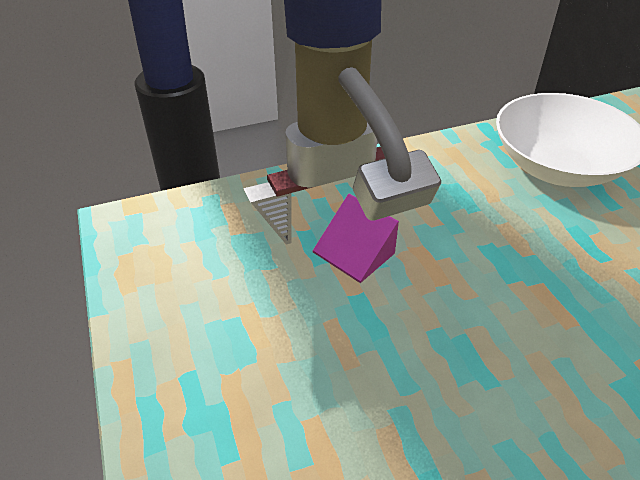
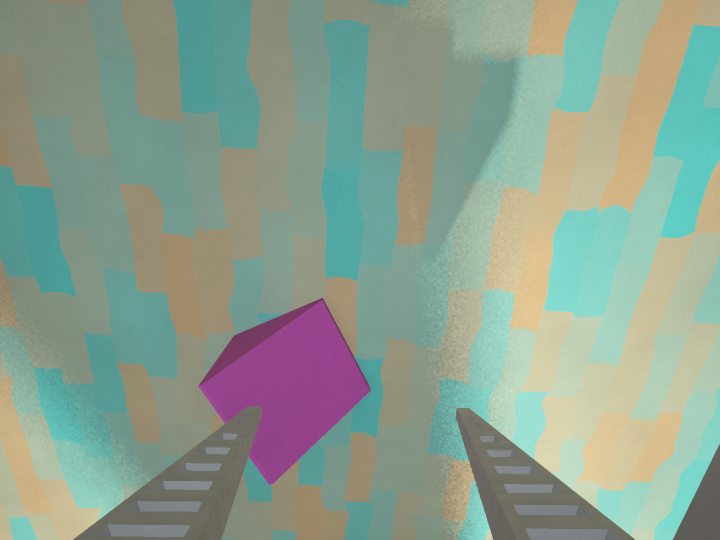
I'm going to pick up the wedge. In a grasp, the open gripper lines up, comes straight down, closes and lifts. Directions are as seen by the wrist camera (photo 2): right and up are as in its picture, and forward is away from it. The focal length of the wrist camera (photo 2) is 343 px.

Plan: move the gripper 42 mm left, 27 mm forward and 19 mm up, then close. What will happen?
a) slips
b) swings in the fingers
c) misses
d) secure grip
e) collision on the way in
a

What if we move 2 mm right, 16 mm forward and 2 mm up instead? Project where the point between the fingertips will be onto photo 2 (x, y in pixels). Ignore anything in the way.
(363, 391)

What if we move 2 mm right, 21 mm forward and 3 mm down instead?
(364, 399)

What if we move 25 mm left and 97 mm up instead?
(293, 157)
